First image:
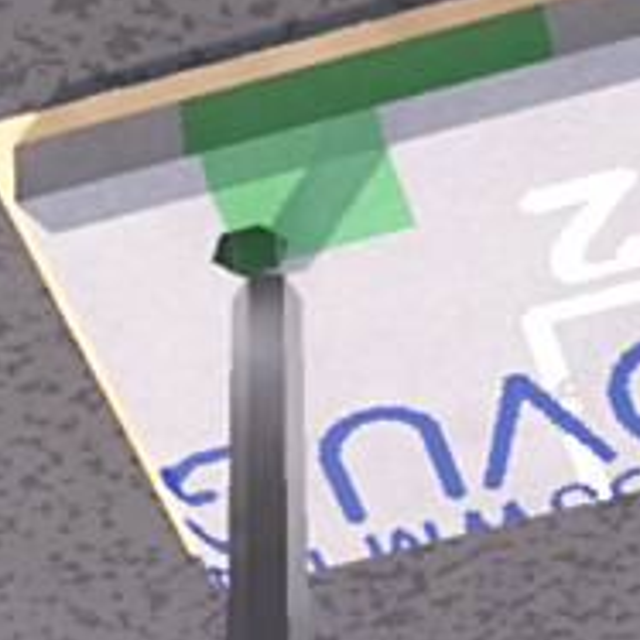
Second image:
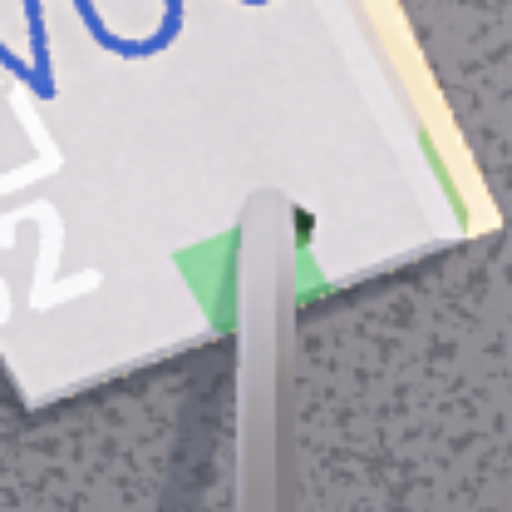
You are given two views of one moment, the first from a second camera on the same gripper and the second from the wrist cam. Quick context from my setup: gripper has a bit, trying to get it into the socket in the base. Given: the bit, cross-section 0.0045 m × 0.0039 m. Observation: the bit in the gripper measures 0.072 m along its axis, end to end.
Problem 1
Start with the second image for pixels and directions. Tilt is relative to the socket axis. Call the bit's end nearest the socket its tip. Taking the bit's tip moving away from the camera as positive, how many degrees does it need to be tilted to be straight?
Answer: 12°
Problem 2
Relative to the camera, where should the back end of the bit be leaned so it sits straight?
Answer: Toward the camera
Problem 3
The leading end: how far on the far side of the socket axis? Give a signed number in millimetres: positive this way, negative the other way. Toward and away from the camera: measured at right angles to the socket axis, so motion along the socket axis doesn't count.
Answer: -2
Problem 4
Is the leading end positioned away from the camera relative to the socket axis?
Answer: No
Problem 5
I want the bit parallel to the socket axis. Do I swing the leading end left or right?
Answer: Right
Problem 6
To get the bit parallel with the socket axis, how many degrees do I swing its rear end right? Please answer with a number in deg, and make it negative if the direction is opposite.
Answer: -11
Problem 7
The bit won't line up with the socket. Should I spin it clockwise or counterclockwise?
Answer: Spin it 16° counterclockwise.
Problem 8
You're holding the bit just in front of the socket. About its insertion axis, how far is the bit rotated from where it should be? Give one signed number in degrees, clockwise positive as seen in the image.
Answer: +16°
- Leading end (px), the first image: (266, 297)
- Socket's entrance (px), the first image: (249, 251)
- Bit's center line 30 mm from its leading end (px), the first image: (267, 608)
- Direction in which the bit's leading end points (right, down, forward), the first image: [0.00, -0.45, 0.89]
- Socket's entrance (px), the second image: (287, 226)
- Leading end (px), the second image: (267, 204)
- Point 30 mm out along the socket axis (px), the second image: (230, 416)
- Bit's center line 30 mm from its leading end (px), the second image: (265, 475)
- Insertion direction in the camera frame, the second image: [0.14, -0.41, 0.90]
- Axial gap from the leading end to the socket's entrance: 1 mm
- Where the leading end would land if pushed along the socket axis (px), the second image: (269, 196)
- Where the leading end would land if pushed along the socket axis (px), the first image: (264, 280)
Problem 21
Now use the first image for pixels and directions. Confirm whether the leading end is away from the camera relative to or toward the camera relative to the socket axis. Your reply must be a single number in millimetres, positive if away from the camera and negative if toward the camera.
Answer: 3
